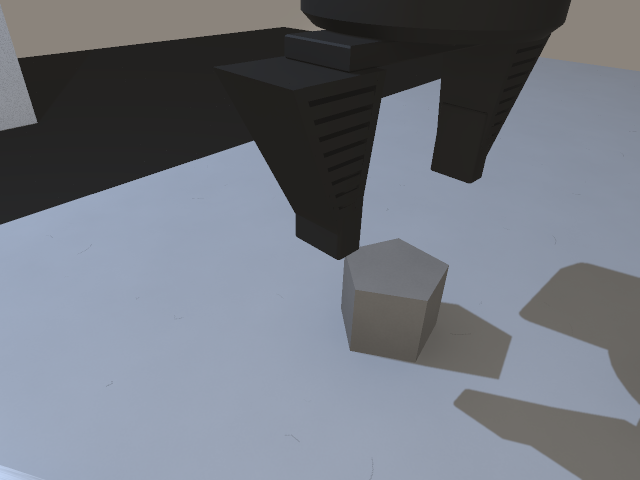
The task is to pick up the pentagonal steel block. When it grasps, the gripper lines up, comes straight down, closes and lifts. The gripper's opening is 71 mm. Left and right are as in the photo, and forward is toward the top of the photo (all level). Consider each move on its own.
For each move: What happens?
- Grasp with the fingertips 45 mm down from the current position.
It's held firmly, and lifts cleanly.
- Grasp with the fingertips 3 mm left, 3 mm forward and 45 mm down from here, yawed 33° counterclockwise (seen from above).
It's held firmly, and lifts cleanly.
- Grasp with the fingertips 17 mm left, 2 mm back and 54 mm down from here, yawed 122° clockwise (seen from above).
It's held firmly, and lifts cleanly.
